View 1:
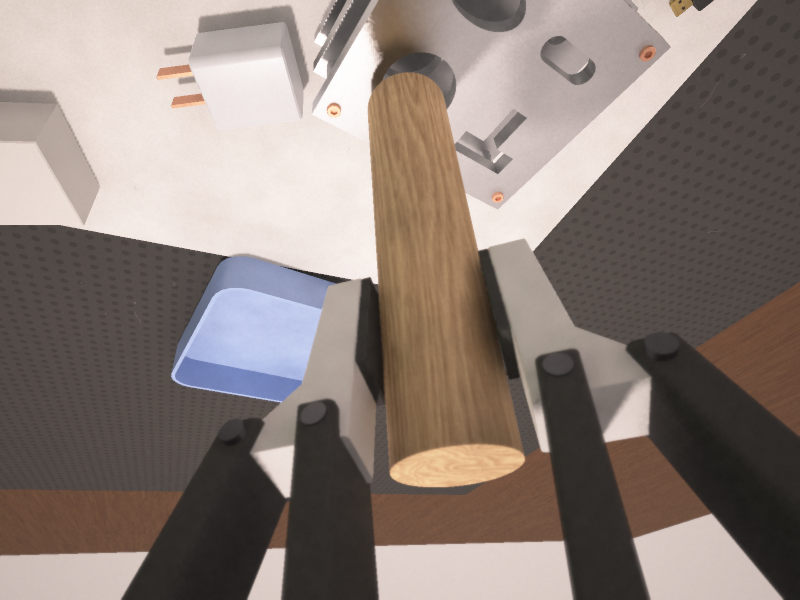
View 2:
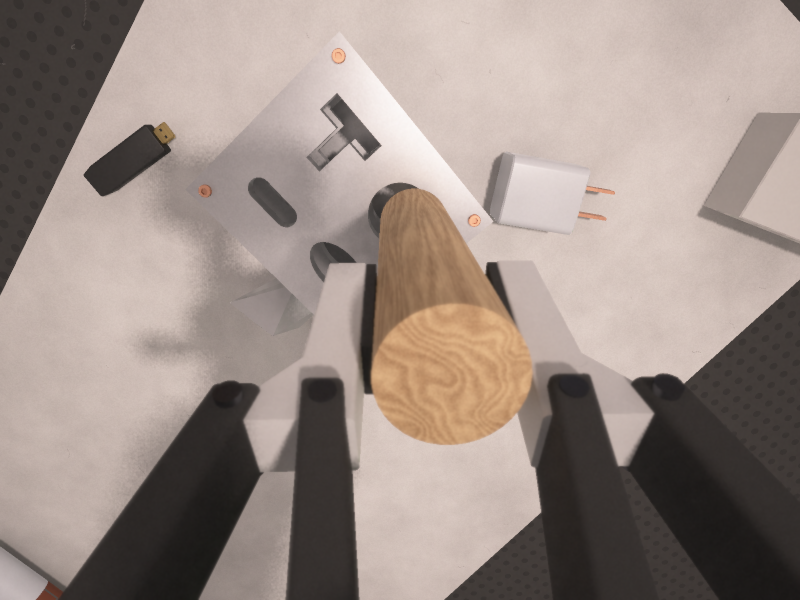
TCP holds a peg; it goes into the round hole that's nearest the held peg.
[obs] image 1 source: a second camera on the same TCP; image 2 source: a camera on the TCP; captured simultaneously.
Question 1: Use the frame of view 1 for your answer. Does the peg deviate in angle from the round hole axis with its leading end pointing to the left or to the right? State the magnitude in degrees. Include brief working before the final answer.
Leading end at [406, 109]
50 mm back along its center line: [421, 219]
If it were straight, that would be at [424, 217]
The difference has a component of 3.1 px to the left
At about 3.8 px/mm, that's 3.1 / 3.8 = 0.8 mm
Its back end leans asin(0.8 / 50) = 1° that way, so its leading end points to the right
=> right, 1 degree
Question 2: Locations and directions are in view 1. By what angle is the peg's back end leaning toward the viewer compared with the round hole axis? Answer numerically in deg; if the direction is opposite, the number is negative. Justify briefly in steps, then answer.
If it were straight, the peg would be seen about 33° from end-on
It's seen about 33° from end-on
Its back end leans 33 - 33 = 0°
=> 0
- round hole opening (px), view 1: [418, 90]
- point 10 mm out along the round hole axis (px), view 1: [422, 107]
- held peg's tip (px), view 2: [413, 222]
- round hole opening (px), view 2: [400, 215]
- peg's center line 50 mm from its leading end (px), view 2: [423, 260]
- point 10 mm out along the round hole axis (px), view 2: [400, 220]
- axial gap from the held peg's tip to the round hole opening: 9.9 mm
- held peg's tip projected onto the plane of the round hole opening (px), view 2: [413, 216]
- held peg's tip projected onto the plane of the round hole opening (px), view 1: [403, 92]
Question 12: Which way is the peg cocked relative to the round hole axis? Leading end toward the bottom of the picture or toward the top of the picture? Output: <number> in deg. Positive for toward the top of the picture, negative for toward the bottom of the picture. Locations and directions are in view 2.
-1
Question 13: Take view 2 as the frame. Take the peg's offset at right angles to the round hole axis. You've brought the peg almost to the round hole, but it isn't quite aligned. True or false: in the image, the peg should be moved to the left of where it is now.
True
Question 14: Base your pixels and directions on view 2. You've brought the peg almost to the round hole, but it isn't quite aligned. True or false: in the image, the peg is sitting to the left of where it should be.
False
